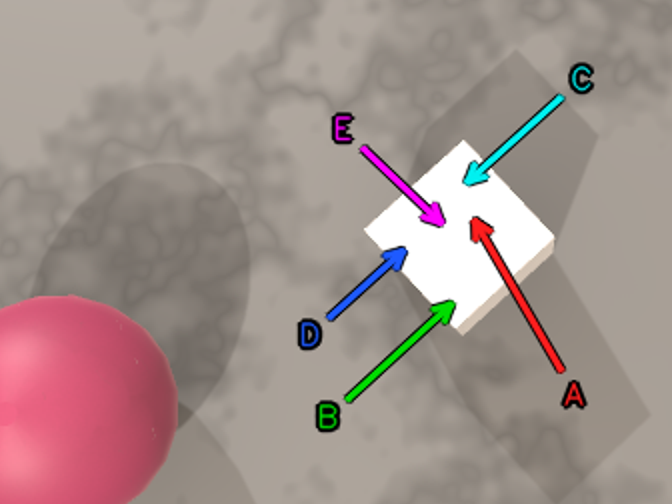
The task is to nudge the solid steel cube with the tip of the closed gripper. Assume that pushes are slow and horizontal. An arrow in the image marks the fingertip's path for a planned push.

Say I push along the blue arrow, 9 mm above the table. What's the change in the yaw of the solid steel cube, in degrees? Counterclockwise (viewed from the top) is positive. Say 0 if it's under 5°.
-15
